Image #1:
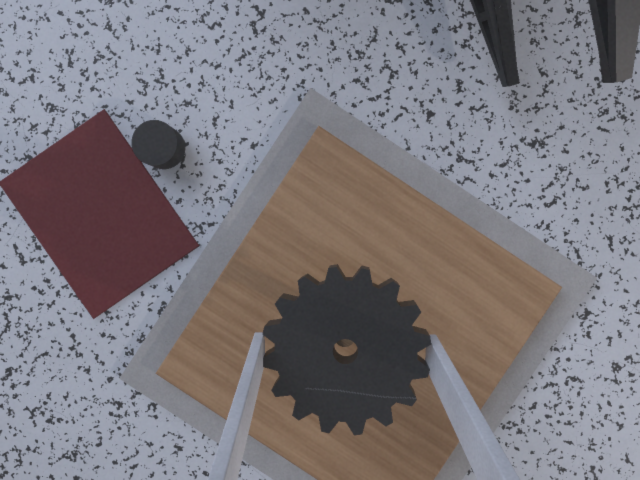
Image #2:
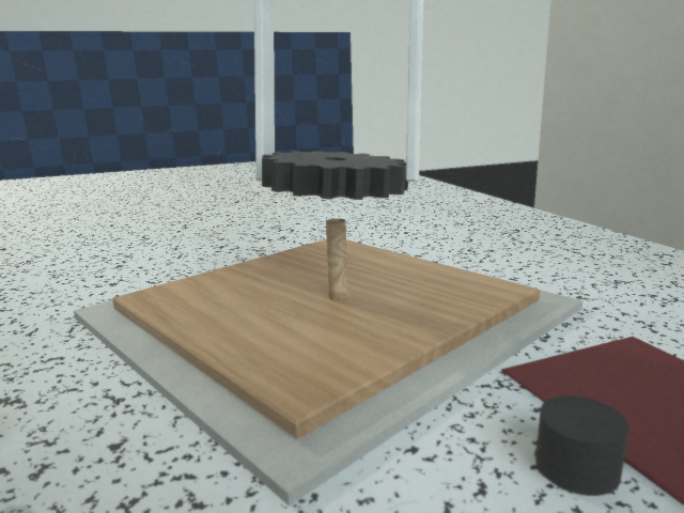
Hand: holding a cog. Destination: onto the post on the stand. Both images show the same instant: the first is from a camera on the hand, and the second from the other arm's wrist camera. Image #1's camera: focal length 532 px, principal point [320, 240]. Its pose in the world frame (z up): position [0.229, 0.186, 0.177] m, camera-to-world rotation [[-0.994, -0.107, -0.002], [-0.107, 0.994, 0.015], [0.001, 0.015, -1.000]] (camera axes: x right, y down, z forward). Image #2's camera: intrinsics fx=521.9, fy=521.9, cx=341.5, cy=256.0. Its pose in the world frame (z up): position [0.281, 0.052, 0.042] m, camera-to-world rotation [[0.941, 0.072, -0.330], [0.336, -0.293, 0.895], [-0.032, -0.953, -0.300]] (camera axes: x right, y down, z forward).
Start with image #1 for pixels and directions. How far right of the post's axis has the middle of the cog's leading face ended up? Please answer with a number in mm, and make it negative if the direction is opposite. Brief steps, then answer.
Leading end at [346, 344], post at [344, 336]
Gap along the axis ≈ 12.4 mm
Pushed straight on, it lands at [344, 336]
Its miss has a component of 0.4 px left
Scale that way ≈ 2.98 px/mm
Offset = 0.4 / 2.98 = 0.1 mm
Answer: -0.1
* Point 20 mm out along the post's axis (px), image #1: [347, 349]
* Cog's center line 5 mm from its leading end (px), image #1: [345, 348]
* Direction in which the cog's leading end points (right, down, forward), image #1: [0.07, -0.04, 1.00]
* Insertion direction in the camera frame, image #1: [0.00, -0.01, 1.00]
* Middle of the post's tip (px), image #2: [335, 220]
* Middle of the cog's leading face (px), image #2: [334, 185]
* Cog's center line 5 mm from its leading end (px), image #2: [335, 171]
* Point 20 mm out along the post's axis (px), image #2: [333, 164]
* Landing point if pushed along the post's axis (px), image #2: [336, 220]
